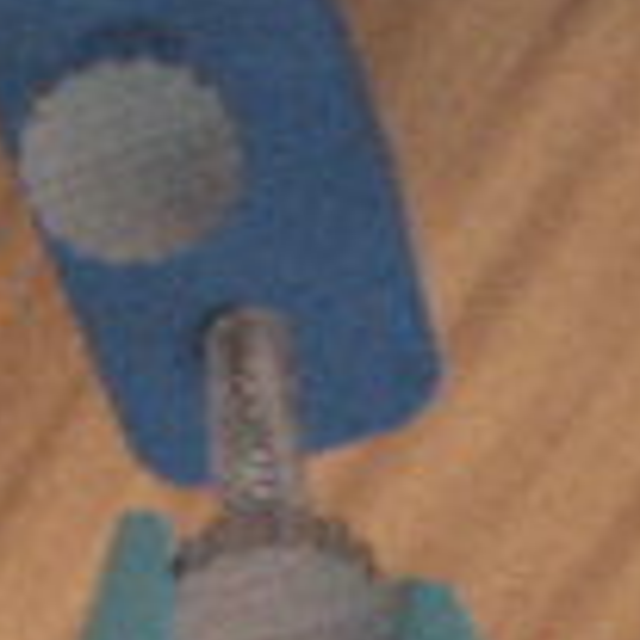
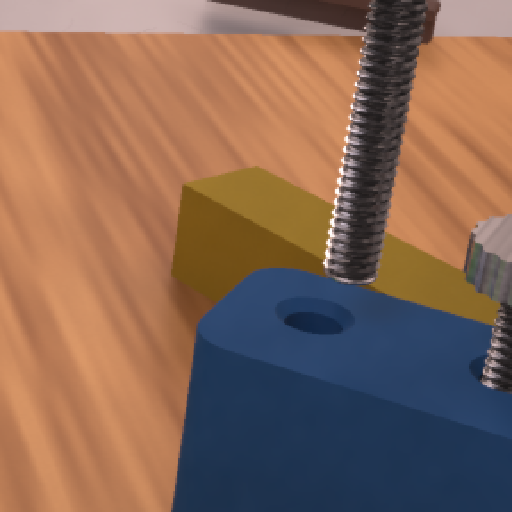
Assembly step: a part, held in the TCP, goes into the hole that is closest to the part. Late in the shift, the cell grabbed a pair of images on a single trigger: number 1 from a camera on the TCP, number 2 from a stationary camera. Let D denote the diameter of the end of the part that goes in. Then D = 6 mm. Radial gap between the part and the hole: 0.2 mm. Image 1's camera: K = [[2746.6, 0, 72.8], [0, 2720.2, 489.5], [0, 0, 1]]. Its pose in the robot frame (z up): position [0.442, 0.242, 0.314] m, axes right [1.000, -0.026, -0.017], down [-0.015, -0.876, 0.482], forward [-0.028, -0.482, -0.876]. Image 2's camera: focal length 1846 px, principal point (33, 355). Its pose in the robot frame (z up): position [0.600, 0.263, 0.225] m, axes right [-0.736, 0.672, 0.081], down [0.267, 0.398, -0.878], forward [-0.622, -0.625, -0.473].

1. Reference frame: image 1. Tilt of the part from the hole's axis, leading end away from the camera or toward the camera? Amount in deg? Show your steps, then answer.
If it were straight, the part would be seen about 26° from end-on
It's seen about 26° from end-on
Its tail end leans 26 - 26 = 0°
Answer: 0 deg
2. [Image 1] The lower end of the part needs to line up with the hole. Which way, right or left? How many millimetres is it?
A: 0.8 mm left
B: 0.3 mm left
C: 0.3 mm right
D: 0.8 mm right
A
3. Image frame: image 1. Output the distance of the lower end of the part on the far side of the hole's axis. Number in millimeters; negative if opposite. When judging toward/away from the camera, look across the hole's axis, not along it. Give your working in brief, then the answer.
Image 1: leading end at (247, 343), hole at (237, 352)
Image 2: leading end at (350, 274), hole at (314, 315)
Let g be the gap along the axis, d the offset away from image 1's camera, and s the offset to the right in image 1
s ≈ 0.8 mm
In image 1 it looks -0.6 mm out along the axis: 0.44 g + 0.9 d = -0.6
In image 2 it looks 4.9 mm out along the axis: 0.9 g + 0.23 d - 0.37 s = 4.9
Solving: g = 6.8 mm, d = -4.0 mm
Answer: -4.0
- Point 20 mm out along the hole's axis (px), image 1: (247, 484)
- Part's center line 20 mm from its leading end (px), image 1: (260, 480)
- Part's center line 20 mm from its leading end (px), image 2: (381, 99)
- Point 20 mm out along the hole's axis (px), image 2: (343, 147)
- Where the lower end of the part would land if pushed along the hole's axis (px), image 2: (340, 330)
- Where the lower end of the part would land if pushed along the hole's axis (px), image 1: (243, 302)
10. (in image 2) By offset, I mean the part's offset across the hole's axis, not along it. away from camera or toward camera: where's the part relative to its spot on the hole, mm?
toward camera, 2.7 mm
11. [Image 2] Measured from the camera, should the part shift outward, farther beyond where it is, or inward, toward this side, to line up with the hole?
Outward
